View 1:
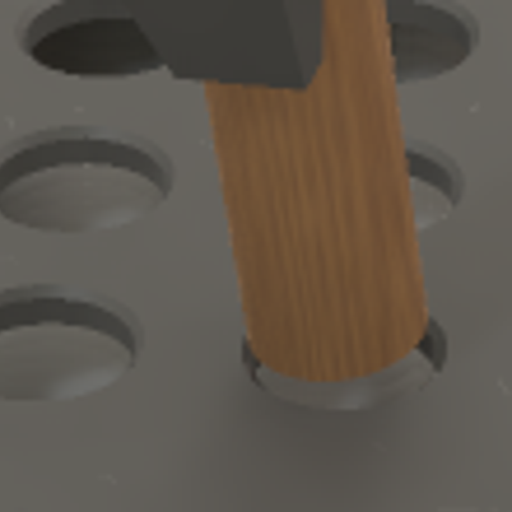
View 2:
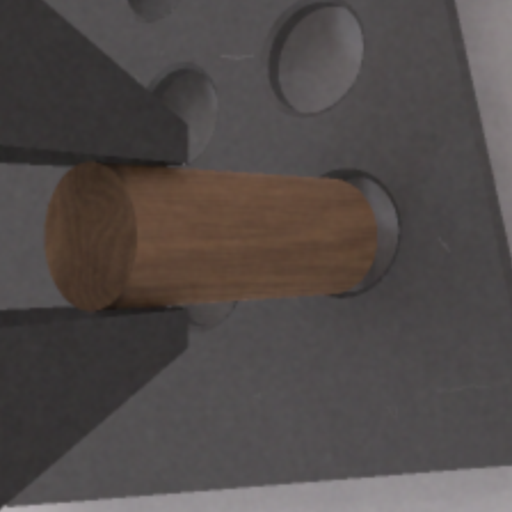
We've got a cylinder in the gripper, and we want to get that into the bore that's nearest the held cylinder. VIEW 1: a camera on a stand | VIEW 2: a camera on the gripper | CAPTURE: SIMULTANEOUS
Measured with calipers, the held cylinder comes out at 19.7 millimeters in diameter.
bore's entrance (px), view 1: (344, 349)
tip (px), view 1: (337, 325)
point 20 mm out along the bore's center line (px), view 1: (338, 191)
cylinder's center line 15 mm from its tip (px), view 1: (319, 211)
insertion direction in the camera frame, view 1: [0.00, 0.72, 0.69]
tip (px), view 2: (328, 236)
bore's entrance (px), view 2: (341, 233)
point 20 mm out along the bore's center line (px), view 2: (274, 222)
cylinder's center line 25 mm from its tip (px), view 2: (229, 236)
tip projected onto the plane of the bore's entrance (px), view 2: (339, 238)
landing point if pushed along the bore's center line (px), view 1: (338, 353)
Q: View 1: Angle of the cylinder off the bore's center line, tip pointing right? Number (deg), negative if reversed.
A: 5.5
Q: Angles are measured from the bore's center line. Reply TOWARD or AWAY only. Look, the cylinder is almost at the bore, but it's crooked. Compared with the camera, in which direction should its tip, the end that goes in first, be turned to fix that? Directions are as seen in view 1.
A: TOWARD
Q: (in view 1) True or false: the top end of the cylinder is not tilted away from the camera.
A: True
